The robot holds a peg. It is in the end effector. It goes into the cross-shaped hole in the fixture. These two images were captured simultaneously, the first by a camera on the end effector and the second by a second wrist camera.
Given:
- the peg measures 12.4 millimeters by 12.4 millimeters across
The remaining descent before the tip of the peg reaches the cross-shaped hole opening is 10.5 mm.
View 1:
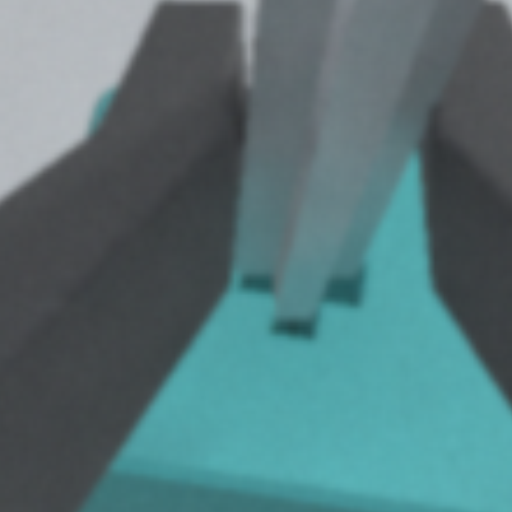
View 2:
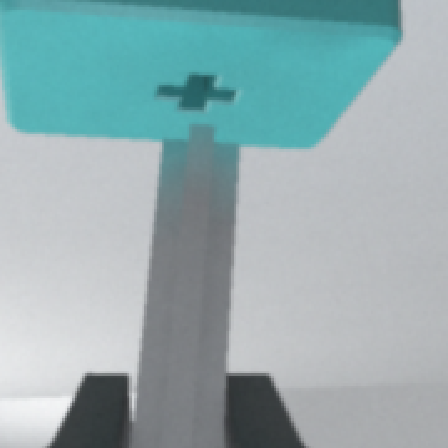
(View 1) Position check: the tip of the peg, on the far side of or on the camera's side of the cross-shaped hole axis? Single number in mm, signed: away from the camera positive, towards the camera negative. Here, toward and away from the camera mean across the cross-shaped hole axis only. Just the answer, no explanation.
-2.3
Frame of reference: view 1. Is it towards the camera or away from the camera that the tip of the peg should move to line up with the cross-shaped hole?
away
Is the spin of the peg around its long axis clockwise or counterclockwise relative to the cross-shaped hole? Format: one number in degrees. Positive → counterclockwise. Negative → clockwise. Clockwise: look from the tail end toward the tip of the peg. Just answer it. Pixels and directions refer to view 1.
9
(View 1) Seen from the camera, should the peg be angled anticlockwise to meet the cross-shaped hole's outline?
No
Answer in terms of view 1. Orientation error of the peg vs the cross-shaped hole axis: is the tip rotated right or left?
left
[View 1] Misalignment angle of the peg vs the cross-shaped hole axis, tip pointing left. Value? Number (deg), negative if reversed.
4
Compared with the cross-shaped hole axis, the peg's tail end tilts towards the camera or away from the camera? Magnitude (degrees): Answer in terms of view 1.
13° towards
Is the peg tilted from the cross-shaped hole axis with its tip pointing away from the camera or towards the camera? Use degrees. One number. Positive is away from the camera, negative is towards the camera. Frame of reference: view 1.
13
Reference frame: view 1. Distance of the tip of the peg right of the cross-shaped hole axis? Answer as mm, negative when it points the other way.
-0.6
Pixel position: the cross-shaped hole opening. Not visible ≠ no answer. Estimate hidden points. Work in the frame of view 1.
[301, 276]
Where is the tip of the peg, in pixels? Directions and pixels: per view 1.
[294, 255]
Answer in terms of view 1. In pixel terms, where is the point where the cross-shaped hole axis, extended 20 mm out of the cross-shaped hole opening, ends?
[297, 192]
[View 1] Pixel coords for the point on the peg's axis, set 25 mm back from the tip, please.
[310, 195]
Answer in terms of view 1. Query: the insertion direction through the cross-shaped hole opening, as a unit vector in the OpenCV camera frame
[0.01, 0.61, 0.79]
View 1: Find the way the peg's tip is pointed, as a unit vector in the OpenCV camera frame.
[-0.07, 0.43, 0.90]
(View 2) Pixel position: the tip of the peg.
[201, 148]
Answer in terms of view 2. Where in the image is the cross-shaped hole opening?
[197, 94]
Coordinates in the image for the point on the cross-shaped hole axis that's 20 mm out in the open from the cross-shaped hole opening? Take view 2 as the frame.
[198, 209]
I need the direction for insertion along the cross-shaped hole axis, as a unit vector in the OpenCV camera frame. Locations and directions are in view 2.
[0.00, -0.98, 0.21]
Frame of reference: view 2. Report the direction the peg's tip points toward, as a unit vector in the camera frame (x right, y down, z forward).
[0.08, -0.91, 0.41]
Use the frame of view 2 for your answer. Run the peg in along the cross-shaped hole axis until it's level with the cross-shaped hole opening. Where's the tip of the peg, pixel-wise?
[200, 88]
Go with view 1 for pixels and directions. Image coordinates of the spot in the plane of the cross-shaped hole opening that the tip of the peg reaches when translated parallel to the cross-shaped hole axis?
[296, 296]
